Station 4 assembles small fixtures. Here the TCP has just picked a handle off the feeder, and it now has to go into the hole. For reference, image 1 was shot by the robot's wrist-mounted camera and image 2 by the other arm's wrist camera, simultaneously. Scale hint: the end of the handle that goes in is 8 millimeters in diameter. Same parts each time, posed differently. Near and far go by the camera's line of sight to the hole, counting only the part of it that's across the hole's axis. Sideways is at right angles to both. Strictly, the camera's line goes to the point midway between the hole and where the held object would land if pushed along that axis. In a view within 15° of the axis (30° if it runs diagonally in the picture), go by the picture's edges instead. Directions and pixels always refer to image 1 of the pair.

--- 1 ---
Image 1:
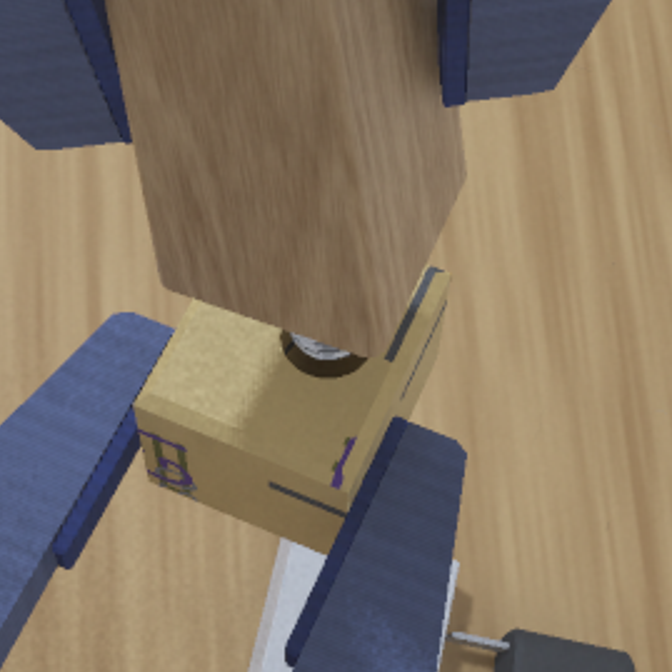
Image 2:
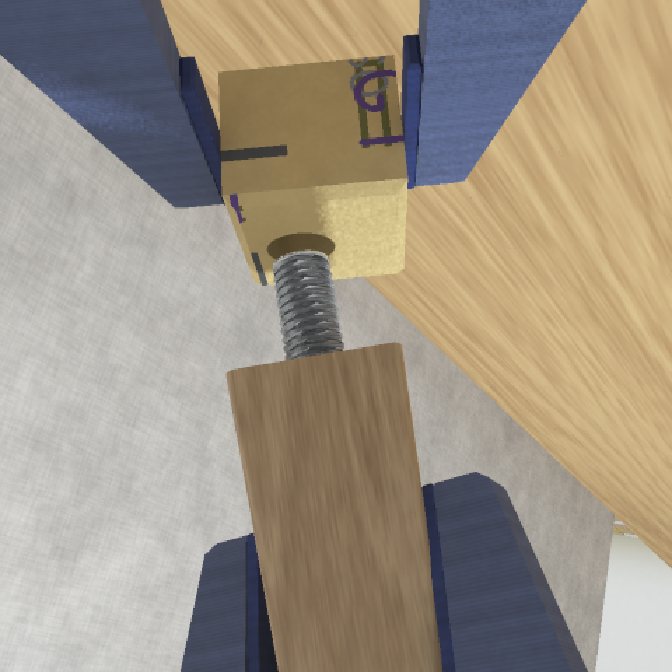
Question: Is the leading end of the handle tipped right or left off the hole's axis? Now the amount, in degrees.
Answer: 6 degrees right

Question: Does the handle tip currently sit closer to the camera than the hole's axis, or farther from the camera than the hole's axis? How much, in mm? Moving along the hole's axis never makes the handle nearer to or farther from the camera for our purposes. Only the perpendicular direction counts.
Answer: 0.1 mm farther

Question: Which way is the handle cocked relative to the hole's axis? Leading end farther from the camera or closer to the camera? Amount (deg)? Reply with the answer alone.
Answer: 1 degree farther

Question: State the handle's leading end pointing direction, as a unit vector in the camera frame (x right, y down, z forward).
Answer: [0.09, 0.48, 0.87]

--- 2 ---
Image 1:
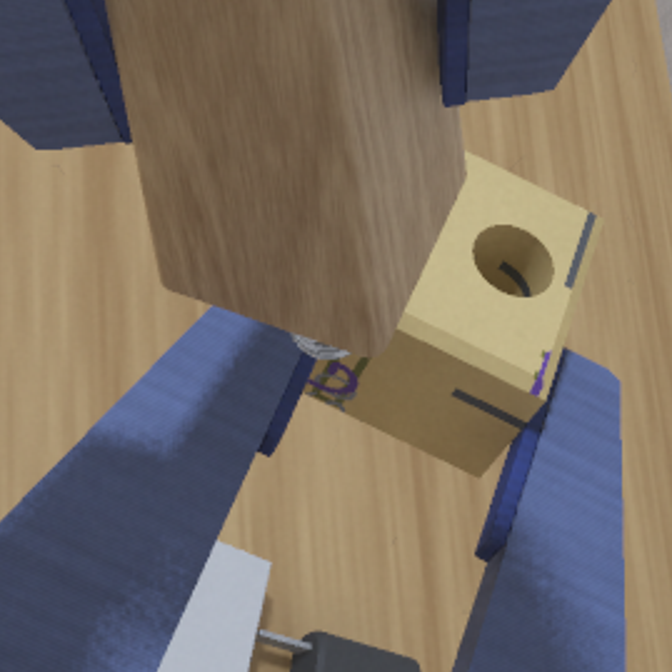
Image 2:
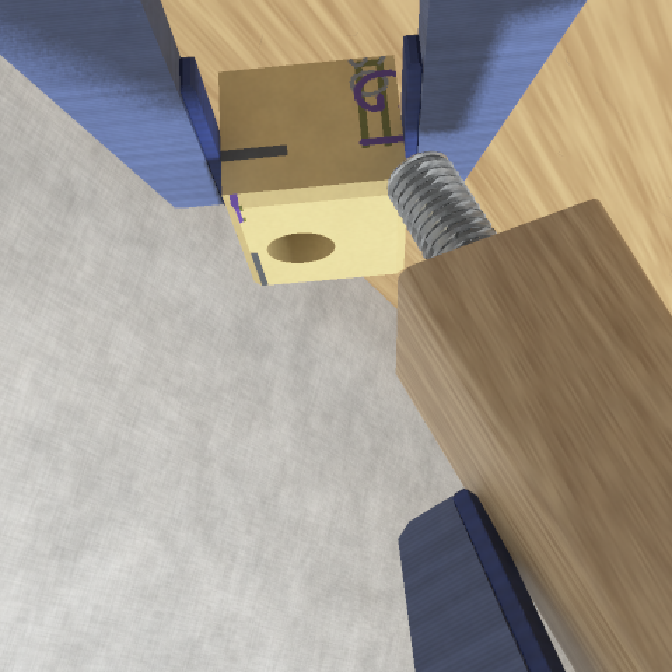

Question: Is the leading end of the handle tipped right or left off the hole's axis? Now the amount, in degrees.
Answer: 17 degrees right

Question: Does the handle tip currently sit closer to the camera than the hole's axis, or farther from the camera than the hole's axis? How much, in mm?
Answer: 21.3 mm closer

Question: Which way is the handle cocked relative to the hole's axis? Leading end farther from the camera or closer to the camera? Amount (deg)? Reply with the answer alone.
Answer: 14 degrees farther

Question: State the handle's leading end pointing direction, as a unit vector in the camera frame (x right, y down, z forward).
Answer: [0.09, 0.48, 0.87]

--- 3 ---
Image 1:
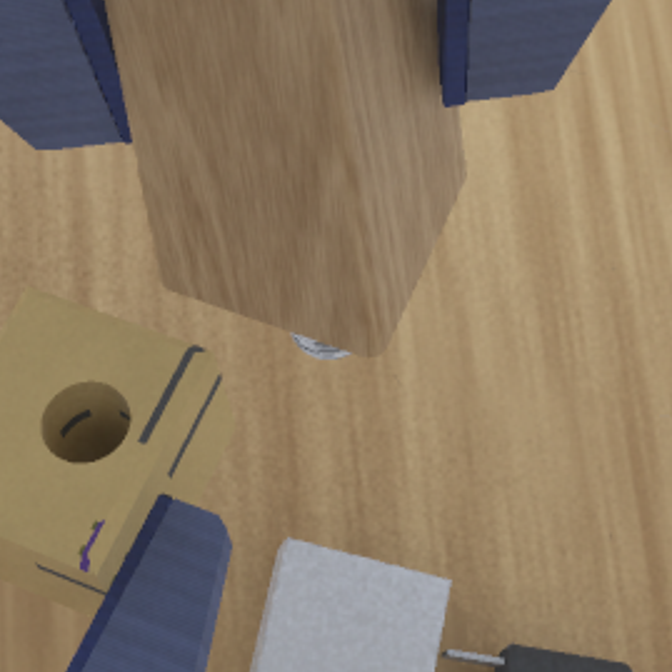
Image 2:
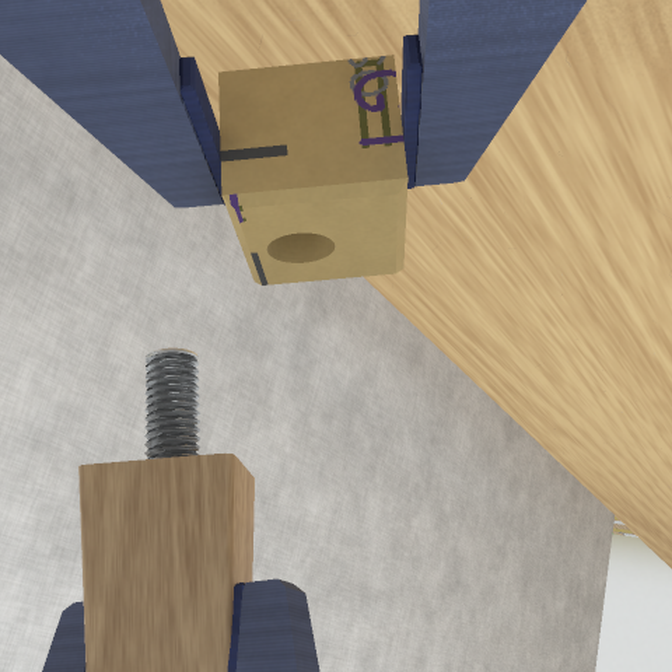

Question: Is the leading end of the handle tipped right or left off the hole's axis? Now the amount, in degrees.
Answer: 0 degrees

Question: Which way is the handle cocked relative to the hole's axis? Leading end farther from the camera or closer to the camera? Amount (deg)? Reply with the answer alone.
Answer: 0 degrees

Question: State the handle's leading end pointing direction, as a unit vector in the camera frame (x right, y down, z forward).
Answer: [0.09, 0.48, 0.87]
